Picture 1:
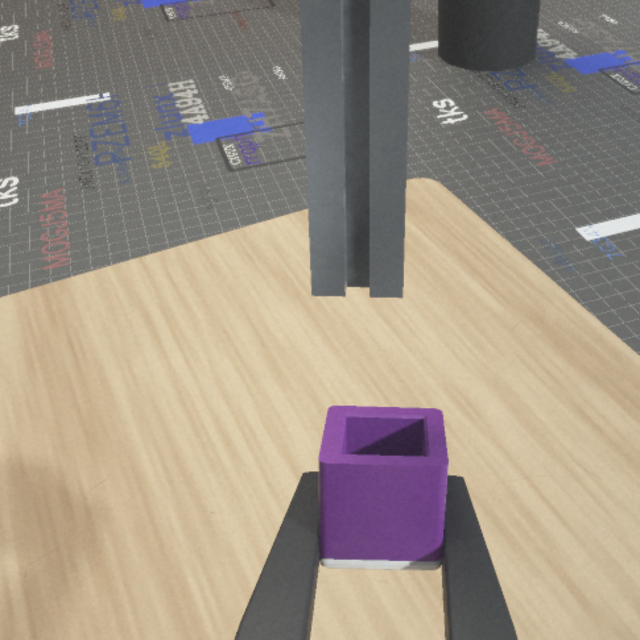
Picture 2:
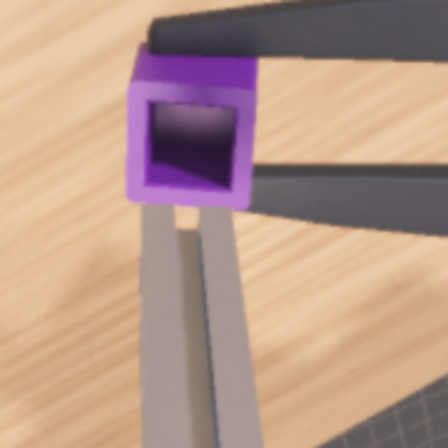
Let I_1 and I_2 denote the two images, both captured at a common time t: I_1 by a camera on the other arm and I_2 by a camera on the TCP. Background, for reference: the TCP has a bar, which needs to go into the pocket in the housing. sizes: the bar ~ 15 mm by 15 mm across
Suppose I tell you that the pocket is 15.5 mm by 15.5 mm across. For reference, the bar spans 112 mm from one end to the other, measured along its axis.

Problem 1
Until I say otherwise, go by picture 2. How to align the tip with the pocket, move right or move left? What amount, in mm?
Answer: left, 1.2 mm
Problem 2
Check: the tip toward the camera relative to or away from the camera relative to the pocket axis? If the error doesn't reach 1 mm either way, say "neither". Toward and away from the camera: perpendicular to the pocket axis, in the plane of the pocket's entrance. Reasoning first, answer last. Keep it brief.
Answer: Picture 2: tip at [184, 246], pocket at [190, 147]
Picture 1: tip at [359, 280], pocket at [384, 433]
Let g be the gap along the axis, d the offset away from picture 2's camera, and s the offset to the right in picture 2
s ≈ 1.2 mm
In picture 2 it looks 16.1 mm out along the axis: 0.38 g + 0.93 d - 0.01 s = 16.1
In picture 1 it looks 26.4 mm out along the axis: 0.88 g + 0.04 d - 0.47 s = 26.4
Solving: g = 30.4 mm, d = 4.9 mm
Final answer: away
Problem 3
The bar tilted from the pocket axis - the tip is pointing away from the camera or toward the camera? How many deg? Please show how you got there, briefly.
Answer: Tip at [184, 246]
50 mm back along its center line: [195, 410]
If it were straight, that would be at [165, 405]
The difference has a component of 1.9 px away from the camera
At about 6.04 px/mm, that's 1.9 / 6.04 = 0.3 mm
Its rear end leans asin(0.3 / 50) = 0° that way
Final answer: 0°
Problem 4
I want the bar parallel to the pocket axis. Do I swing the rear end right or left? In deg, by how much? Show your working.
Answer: Tip at [184, 246]
50 mm back along its center line: [195, 410]
If it were straight, that would be at [165, 405]
The difference has a component of 31.3 px right
At about 7.18 px/mm, that's 31.3 / 7.18 = 4.4 mm
Its rear end leans asin(4.4 / 50) = 5° that way, so its tip points left
Final answer: left, 5°
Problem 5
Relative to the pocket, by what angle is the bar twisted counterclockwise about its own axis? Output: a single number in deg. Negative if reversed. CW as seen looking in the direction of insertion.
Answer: 0
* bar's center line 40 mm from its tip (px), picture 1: [358, 21]
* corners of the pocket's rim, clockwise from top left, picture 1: [346, 414], [423, 416], [426, 455], [341, 452]
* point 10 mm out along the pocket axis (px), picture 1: [386, 386]
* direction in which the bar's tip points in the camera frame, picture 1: [-0.03, 0.86, 0.50]
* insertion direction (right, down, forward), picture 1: [-0.04, 0.90, 0.43]
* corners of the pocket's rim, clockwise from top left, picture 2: [149, 103], [235, 109], [229, 190], [146, 183]
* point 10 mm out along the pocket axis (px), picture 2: [187, 169]
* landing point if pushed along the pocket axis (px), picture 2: [193, 174]
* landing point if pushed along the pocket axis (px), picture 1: [357, 434]
